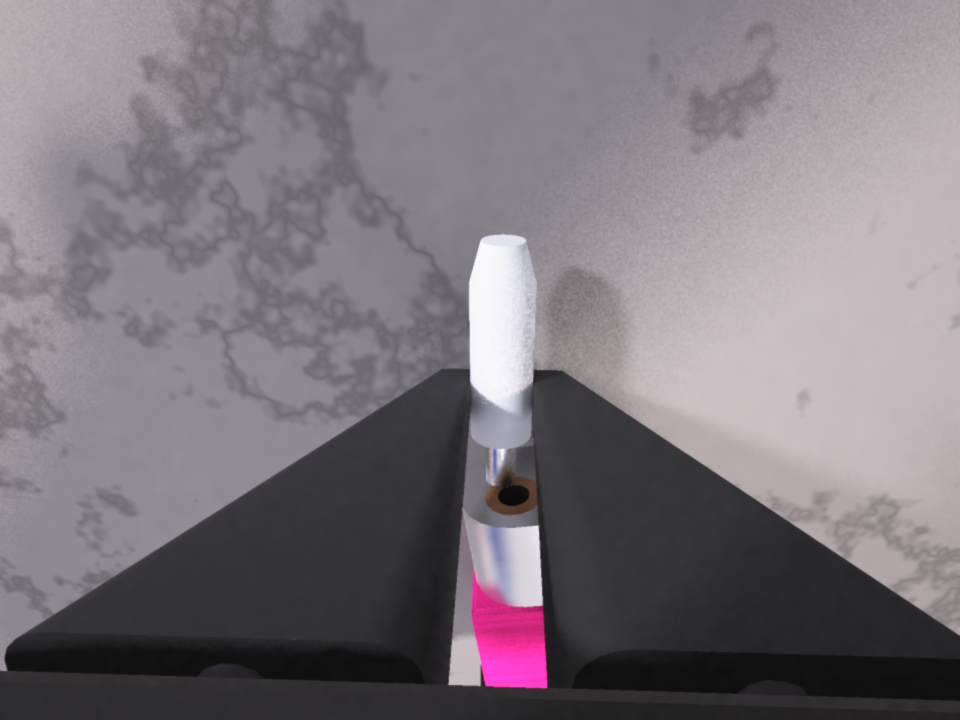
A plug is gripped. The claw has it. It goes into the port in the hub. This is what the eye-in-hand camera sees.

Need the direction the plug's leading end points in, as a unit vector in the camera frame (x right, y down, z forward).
[0.00, 0.90, 0.43]

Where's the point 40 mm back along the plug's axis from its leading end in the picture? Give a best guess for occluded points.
(503, 280)

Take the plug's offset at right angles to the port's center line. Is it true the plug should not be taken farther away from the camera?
Yes

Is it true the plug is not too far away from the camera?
No

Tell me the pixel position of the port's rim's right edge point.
(529, 493)

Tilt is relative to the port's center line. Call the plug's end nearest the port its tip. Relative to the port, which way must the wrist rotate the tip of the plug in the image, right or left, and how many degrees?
Right, 7.9 degrees

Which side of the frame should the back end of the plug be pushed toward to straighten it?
Left

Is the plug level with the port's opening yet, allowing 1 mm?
yes

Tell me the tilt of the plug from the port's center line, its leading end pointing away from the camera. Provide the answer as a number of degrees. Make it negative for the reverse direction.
-1.5

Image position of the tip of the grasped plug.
(500, 481)

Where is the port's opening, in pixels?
(513, 495)

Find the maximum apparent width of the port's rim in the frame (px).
32 px

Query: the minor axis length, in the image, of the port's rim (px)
21 px

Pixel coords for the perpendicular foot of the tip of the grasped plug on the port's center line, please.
(513, 493)

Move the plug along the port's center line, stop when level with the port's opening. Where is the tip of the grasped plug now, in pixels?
(500, 483)

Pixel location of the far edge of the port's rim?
(512, 485)

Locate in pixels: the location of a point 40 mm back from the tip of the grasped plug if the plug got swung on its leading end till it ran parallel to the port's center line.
(469, 285)
